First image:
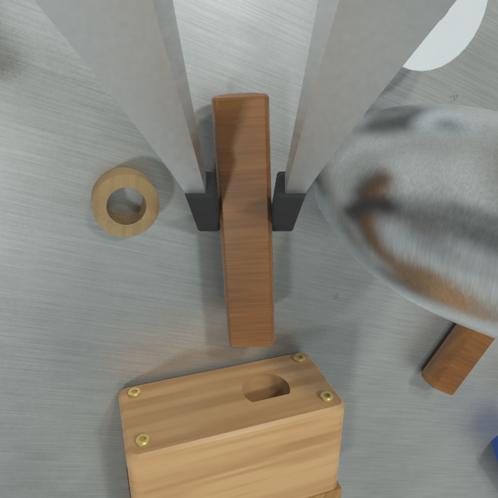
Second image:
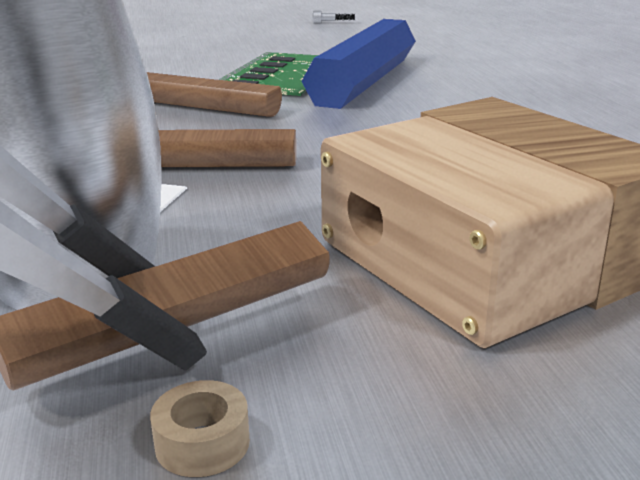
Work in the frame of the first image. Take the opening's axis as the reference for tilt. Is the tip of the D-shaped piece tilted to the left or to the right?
The tip is tilted to the right.
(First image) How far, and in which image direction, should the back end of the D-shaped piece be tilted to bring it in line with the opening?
2° to the right
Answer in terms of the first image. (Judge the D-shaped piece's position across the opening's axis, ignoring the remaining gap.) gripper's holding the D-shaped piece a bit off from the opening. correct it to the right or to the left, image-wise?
to the right
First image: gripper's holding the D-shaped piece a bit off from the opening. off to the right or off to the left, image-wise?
to the left
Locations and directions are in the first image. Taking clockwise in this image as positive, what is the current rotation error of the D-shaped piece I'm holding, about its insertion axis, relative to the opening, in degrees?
+18°
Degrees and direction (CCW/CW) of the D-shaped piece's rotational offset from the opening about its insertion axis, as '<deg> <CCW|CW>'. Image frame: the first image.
18 CW
